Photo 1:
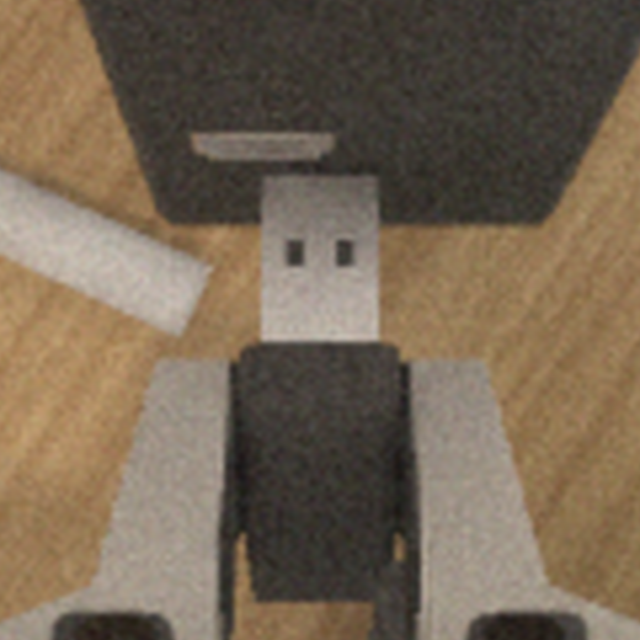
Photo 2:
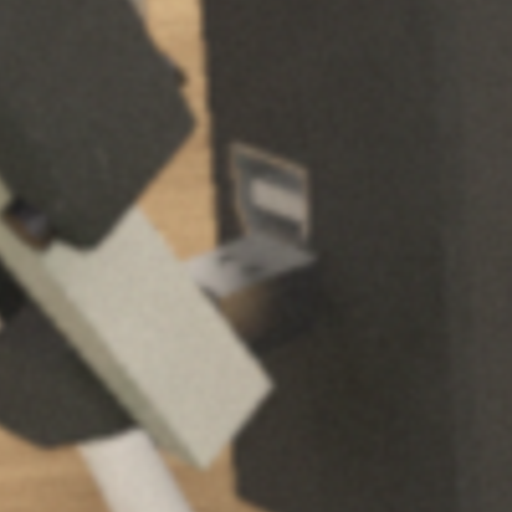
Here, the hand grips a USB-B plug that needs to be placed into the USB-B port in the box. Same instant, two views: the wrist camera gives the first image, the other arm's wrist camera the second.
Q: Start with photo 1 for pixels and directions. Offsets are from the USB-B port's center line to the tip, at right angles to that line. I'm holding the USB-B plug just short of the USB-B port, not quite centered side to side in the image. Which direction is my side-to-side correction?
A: Leftward.
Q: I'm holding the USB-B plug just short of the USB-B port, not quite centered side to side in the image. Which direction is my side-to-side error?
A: Rightward.
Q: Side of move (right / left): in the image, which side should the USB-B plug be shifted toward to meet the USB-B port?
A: Left
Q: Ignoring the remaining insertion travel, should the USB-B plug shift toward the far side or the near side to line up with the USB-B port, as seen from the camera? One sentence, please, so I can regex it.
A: It should shift toward the near side.
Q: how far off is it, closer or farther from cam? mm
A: farther, 5.9 mm
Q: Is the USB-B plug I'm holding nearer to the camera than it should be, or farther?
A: It's farther than it should be.
